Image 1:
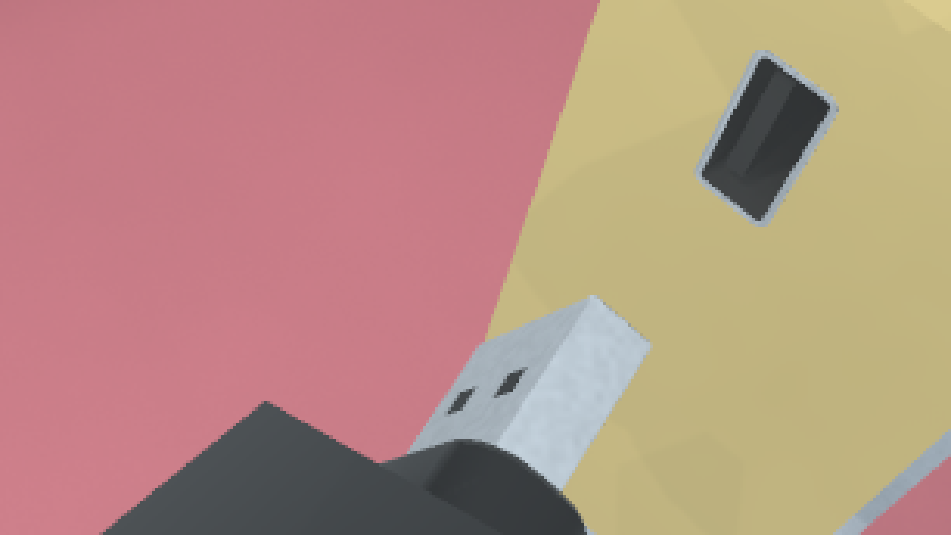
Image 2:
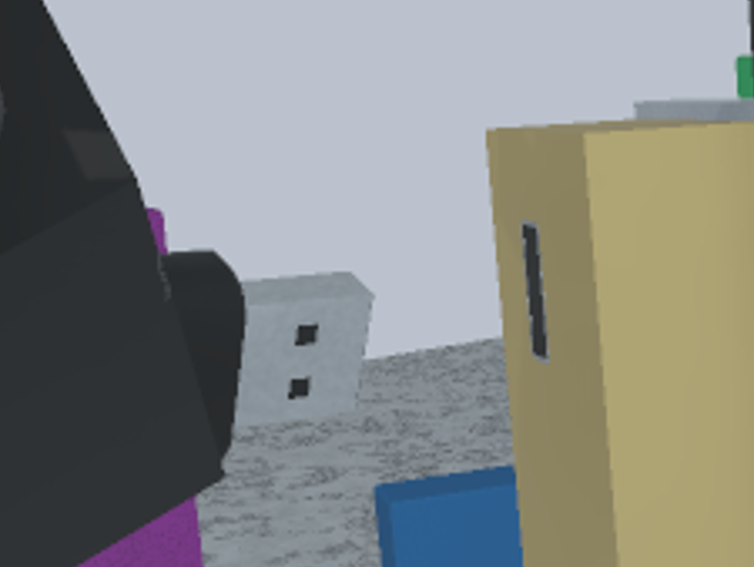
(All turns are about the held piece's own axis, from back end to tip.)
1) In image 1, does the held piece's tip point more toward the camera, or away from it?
away
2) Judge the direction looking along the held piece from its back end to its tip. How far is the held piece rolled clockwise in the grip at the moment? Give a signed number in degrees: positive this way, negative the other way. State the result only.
-14
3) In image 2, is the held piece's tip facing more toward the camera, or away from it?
away
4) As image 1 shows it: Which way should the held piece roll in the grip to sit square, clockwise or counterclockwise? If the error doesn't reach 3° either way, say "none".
clockwise
